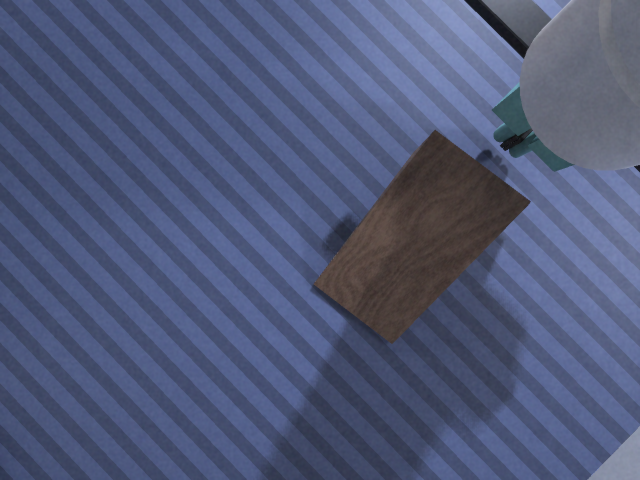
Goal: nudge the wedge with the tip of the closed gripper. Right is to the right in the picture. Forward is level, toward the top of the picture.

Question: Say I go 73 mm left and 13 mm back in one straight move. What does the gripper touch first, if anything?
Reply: The wedge
